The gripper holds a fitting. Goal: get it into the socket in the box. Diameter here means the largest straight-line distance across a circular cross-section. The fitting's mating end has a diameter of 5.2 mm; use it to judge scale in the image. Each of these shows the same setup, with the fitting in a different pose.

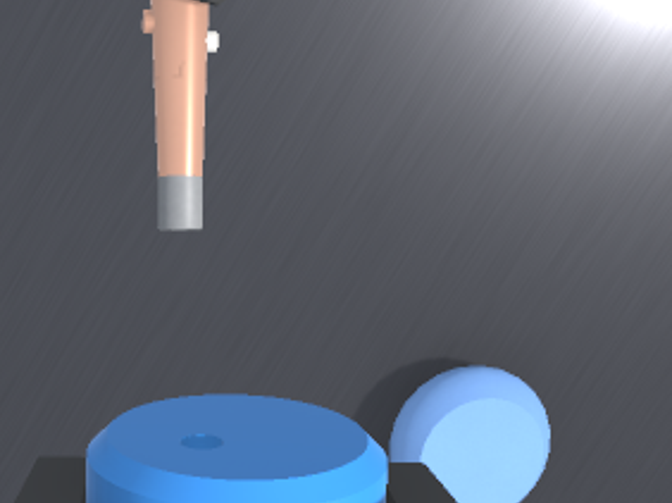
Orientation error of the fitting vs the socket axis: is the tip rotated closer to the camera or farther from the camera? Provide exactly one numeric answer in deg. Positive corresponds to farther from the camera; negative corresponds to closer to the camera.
-12
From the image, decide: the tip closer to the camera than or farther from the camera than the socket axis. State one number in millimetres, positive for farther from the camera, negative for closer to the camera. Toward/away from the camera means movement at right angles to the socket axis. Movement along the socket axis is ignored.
1.3
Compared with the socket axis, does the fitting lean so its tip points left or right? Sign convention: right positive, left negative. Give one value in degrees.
2
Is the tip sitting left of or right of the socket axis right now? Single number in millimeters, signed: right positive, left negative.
-3.2
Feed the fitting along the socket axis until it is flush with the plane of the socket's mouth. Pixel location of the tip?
(175, 437)
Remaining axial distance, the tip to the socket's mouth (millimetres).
26.0 mm

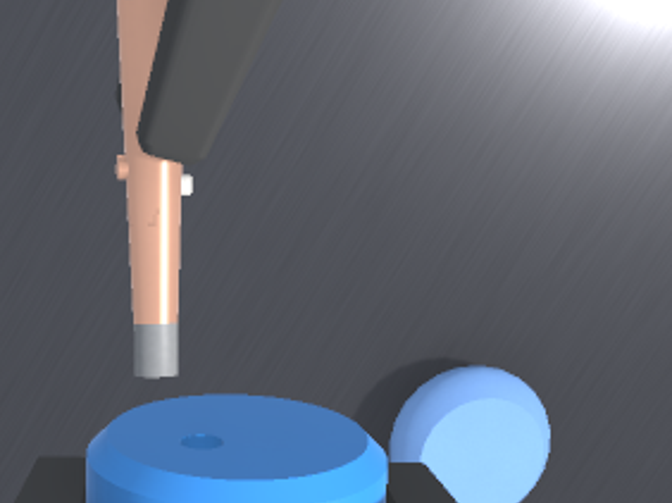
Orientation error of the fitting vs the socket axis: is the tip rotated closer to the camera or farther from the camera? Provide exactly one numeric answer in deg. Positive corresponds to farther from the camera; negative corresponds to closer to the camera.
-11
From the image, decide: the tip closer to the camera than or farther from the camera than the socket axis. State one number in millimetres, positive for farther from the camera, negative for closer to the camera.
-1.2
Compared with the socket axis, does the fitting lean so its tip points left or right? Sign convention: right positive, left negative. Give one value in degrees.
2
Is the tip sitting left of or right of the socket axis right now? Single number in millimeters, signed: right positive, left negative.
-5.7
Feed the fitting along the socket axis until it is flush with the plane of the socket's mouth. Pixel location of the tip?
(154, 444)
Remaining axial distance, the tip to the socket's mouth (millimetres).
8.6 mm

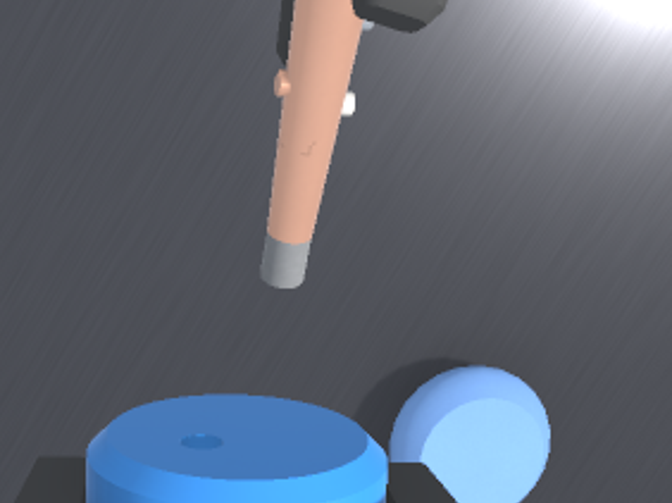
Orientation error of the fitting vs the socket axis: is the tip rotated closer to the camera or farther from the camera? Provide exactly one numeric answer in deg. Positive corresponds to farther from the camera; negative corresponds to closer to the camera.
21
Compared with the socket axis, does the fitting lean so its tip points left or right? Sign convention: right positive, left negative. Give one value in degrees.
-6
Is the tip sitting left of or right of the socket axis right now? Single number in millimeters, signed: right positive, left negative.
9.0
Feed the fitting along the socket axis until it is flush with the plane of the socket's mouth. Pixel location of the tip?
(275, 443)
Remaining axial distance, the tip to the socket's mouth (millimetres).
20.8 mm
